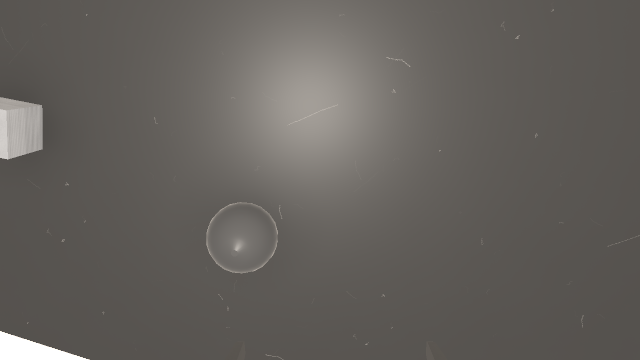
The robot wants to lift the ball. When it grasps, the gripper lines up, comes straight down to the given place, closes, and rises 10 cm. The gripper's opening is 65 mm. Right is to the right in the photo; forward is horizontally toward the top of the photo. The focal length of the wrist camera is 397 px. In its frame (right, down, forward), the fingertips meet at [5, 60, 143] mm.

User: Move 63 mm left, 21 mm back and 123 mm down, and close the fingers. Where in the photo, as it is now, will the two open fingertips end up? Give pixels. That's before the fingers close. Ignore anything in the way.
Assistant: [192, 247] and [288, 246]

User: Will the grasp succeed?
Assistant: Yes

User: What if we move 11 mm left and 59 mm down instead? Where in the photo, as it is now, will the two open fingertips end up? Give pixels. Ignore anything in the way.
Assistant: [247, 266] and [376, 266]
